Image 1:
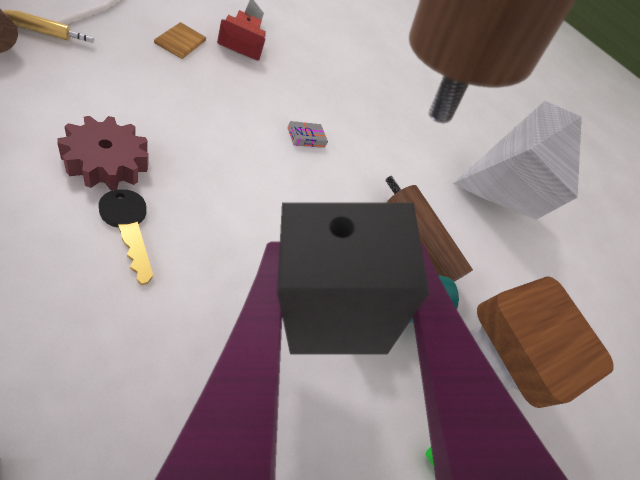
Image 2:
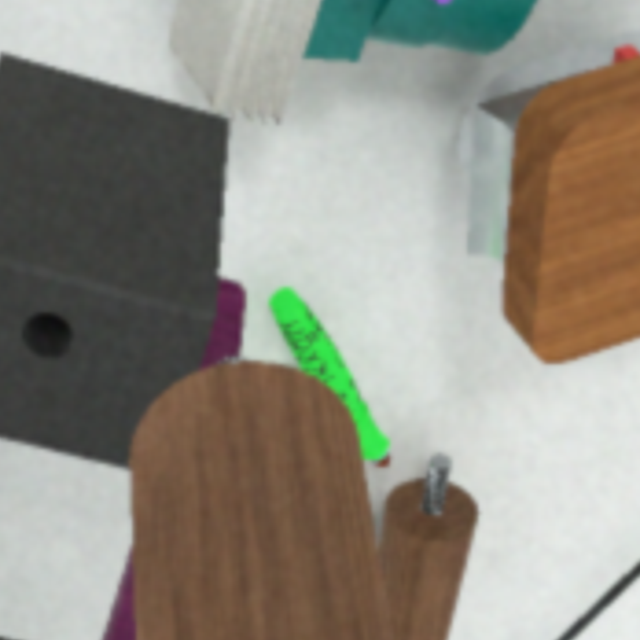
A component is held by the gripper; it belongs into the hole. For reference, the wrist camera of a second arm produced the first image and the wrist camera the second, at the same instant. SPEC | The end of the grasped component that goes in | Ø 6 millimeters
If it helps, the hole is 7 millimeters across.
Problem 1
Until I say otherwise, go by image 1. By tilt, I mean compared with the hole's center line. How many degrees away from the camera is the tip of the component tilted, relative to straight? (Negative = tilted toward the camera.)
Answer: -2.3°

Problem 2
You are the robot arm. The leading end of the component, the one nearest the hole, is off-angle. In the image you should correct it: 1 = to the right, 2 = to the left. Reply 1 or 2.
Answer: 1

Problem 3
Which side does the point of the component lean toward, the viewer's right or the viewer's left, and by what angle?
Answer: The viewer's left, 4.2°

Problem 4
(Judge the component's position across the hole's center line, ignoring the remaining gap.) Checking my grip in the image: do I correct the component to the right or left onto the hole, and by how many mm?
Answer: Left, 17.0 mm

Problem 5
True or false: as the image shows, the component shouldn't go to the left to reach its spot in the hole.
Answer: False

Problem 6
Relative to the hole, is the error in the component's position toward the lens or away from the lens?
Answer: Away from the lens

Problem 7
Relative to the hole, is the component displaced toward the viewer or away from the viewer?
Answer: Away from the viewer
